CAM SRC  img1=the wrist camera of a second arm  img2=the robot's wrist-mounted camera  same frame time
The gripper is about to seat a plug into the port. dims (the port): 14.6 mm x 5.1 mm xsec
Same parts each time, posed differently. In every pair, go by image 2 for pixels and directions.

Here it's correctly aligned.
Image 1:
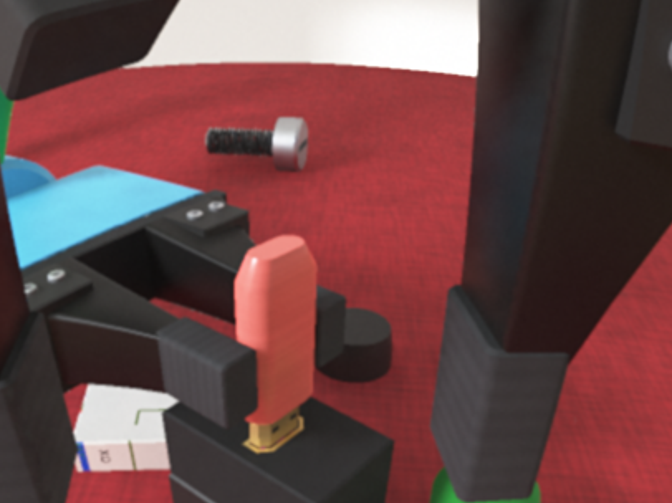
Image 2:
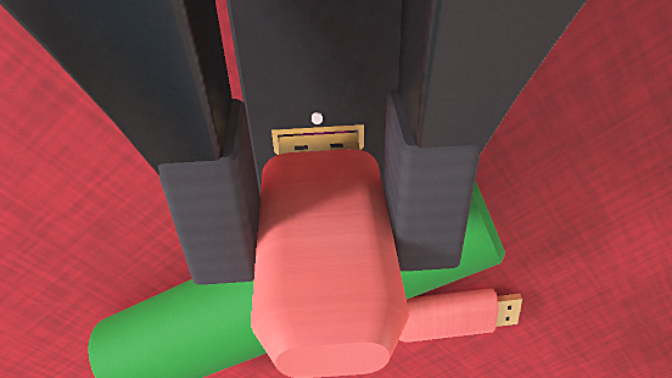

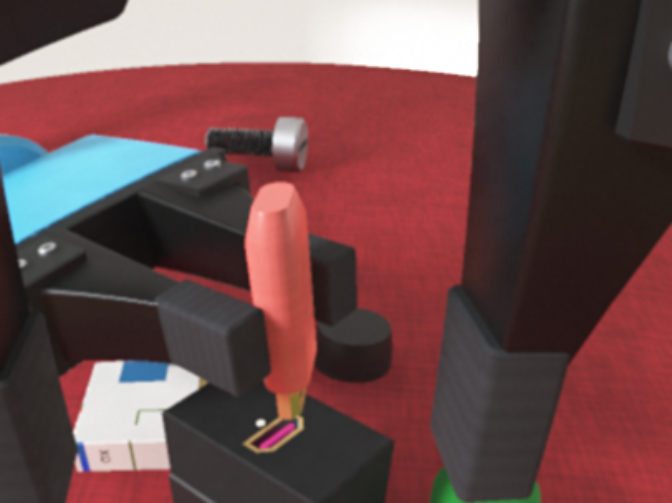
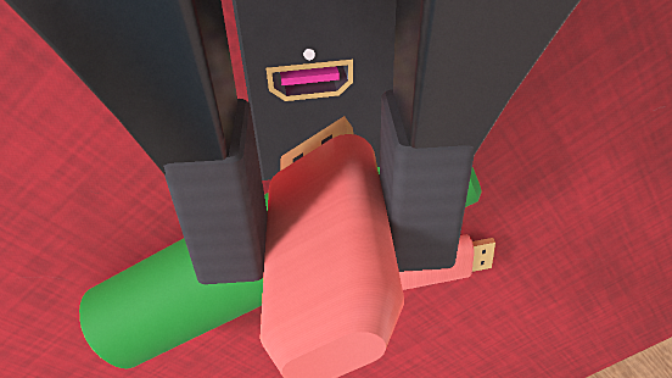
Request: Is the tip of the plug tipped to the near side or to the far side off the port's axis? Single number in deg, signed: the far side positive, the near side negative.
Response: 2.7
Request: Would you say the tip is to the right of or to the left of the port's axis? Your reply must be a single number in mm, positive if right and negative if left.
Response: -1.5
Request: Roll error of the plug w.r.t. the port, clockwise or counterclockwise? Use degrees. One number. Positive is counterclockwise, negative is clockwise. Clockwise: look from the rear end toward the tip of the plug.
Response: 31.8
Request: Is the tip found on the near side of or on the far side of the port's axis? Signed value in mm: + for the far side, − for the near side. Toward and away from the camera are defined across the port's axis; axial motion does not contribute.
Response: 5.4
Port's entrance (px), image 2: (311,81)
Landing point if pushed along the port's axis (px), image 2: (310,108)

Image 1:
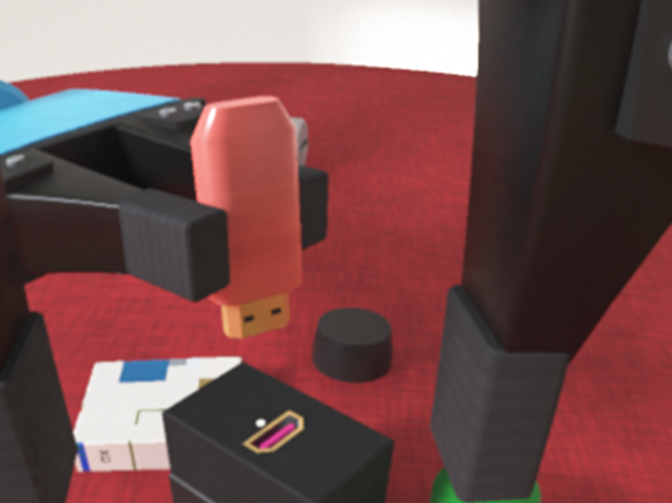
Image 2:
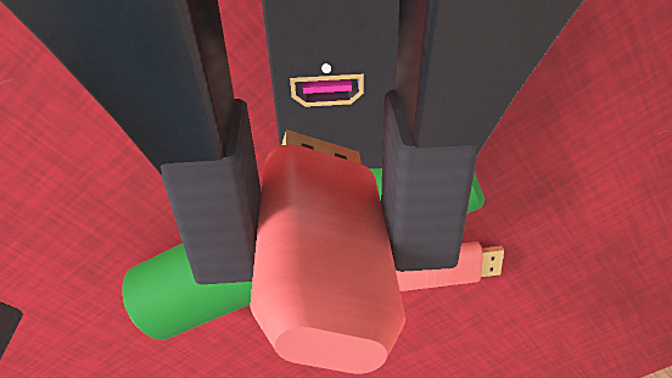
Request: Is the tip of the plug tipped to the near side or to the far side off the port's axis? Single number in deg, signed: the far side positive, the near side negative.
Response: 3.4
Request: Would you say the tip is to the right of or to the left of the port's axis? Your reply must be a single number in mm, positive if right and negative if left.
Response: -2.7
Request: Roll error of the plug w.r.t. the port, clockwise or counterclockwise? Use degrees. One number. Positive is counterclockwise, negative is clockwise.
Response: -22.1
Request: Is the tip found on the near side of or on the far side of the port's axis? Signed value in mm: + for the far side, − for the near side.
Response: -2.6
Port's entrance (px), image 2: (327,90)
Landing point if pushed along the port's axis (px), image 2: (314,80)
